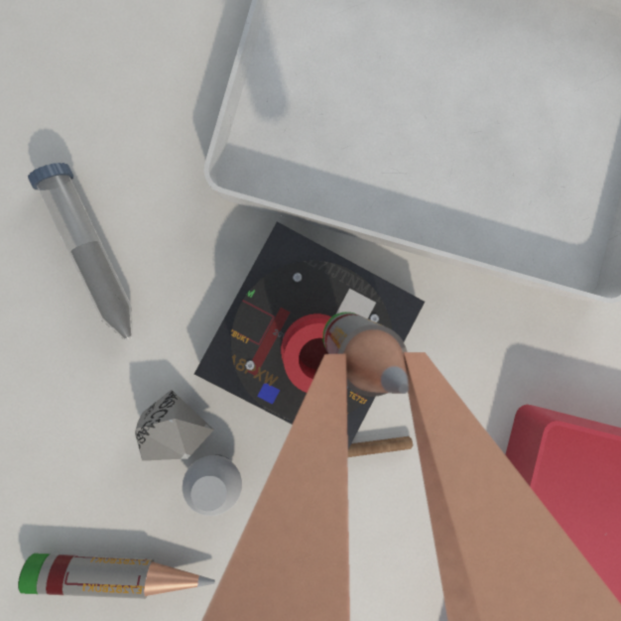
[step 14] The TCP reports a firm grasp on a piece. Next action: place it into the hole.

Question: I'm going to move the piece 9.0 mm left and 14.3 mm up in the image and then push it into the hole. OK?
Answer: No. That move goes the wrong way. Shift the piece 9.0 mm left and 14.3 mm down in the image. Then guide it straight in.
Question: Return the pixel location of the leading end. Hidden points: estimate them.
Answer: [346, 335]
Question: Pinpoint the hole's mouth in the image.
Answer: [319, 359]
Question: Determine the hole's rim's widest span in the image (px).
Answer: 43
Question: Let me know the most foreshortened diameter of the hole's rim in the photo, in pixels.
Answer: 42
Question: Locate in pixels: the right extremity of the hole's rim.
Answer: [340, 358]
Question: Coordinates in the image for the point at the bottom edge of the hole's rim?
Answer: [319, 380]
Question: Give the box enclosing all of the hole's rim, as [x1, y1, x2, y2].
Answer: [298, 338, 340, 380]
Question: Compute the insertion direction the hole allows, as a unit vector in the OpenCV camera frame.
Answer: [-0.08, 0.02, 1.00]
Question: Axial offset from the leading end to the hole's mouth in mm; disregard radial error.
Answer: Hard to tell from nearly end-on: about 29 to 53 mm. A side view would settle it.
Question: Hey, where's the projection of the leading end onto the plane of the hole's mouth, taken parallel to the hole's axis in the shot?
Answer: [339, 327]
